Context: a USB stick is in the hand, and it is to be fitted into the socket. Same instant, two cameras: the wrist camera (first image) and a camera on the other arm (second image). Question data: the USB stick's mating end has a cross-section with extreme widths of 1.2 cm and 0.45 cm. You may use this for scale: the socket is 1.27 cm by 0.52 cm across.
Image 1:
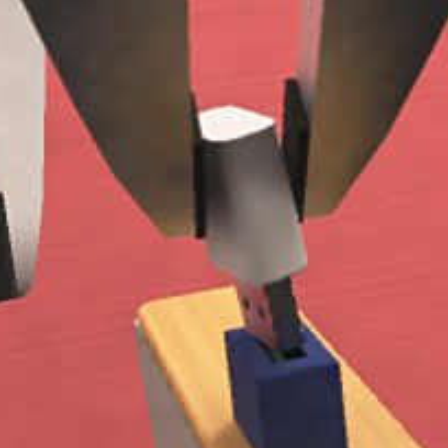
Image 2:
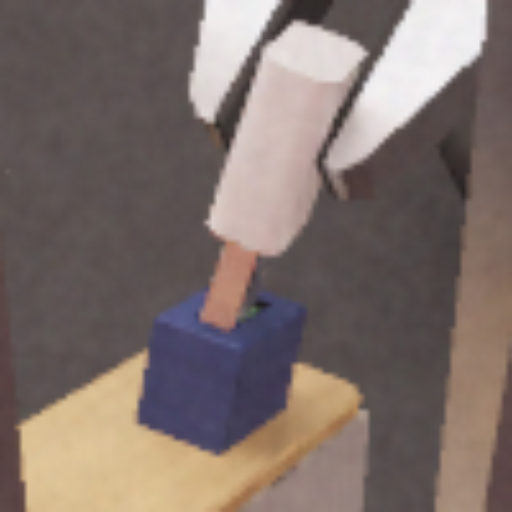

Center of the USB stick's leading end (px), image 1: (275, 337)
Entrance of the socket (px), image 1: (278, 344)
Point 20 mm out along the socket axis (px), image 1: (264, 215)
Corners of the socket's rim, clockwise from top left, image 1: (251, 333), (284, 327), (308, 356), (273, 363)
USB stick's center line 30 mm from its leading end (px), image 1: (230, 149)
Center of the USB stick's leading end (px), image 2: (227, 311)
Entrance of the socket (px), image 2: (233, 310)
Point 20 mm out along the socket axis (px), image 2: (265, 157)
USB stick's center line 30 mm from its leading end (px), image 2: (304, 85)
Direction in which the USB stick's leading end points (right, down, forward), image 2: [-0.28, 0.76, 0.58]
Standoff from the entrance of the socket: 0.4 mm
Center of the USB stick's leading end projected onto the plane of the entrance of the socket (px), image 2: (227, 314)
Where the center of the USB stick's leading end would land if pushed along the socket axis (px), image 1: (275, 340)
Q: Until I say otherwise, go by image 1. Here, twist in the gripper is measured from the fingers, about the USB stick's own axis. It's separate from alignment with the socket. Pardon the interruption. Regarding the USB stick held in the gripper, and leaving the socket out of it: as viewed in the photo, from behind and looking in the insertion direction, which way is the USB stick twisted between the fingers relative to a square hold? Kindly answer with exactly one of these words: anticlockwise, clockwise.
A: anticlockwise
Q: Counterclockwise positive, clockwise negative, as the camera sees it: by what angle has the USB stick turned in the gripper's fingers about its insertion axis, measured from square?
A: 16.9°
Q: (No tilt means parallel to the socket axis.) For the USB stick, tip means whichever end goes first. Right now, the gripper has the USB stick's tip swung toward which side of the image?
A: Right
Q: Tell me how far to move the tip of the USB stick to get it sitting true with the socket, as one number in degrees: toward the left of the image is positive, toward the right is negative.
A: 6.7°
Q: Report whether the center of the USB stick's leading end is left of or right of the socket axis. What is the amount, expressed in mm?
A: Left, 0.4 mm
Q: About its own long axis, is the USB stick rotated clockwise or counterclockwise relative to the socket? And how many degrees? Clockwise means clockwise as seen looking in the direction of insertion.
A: Counterclockwise, 10.9°
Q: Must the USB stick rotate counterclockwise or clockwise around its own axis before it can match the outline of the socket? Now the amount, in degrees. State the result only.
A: Clockwise, 10.9°
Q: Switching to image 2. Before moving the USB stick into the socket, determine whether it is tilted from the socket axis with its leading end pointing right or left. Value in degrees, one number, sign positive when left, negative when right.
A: +6.7
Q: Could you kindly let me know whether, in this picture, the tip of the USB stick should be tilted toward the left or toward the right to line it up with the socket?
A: The tip should be tilted toward the right.
